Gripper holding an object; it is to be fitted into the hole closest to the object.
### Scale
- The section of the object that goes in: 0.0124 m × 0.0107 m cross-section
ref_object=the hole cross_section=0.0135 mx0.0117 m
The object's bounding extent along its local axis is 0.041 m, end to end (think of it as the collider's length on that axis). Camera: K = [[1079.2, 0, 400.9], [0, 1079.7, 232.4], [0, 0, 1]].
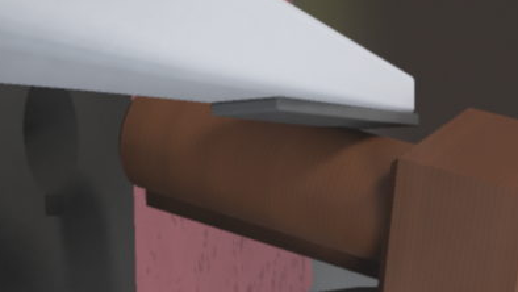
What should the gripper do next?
Swing the object's back end 15° toward the top of the picture and 15° to the far side, pivoting on its tip. Turn it 22° clockwise, as seen from its back end. Shift the object 2 mm to the near side. Then guide it straight in.
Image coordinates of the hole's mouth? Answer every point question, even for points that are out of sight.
(52, 134)
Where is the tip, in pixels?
(150, 132)
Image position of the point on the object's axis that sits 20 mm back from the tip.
(336, 186)
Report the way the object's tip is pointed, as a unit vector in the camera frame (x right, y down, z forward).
[-0.90, -0.27, 0.34]
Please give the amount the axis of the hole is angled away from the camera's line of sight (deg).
65°
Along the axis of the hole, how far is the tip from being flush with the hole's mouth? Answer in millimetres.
9 mm
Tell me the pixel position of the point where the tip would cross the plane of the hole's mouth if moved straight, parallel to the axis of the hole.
(62, 134)
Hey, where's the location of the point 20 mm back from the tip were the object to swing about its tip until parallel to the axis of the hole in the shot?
(358, 126)
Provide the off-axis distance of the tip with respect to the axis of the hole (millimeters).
2 mm
